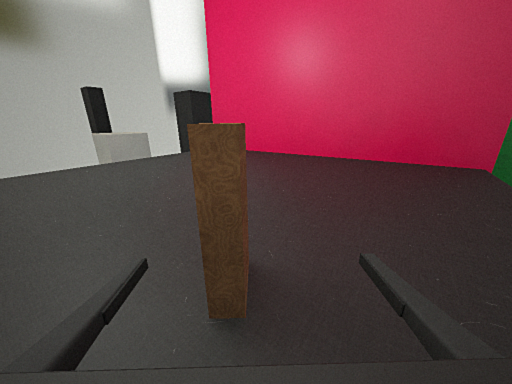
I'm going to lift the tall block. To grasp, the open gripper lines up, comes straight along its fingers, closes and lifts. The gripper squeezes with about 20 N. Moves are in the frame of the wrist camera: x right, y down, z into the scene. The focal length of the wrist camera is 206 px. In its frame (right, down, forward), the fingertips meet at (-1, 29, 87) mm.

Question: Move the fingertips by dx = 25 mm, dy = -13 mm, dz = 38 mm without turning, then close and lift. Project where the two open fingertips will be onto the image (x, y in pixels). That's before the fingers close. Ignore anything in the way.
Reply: (221, 218) and (368, 216)

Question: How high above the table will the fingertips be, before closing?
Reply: 55 mm

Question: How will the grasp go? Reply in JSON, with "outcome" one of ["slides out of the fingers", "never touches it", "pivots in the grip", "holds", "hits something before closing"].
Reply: {"outcome": "hits something before closing"}

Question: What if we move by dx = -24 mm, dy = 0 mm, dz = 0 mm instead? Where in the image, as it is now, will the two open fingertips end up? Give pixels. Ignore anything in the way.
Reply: (89, 262) and (302, 257)

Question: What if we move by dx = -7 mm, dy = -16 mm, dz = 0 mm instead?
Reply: (130, 224) and (342, 220)

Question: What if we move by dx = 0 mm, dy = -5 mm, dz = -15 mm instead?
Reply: (124, 263) and (380, 257)

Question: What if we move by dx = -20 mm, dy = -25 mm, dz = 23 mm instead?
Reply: (134, 201) and (301, 198)
